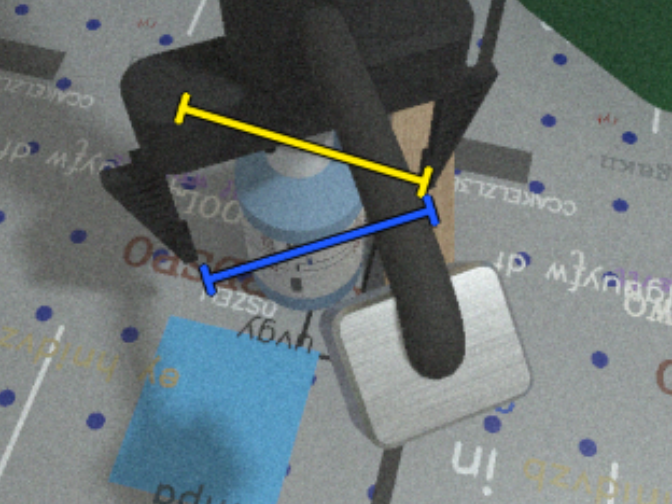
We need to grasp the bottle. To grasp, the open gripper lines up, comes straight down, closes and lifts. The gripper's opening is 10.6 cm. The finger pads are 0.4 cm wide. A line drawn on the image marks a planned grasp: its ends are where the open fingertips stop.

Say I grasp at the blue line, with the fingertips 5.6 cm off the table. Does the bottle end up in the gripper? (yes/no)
no
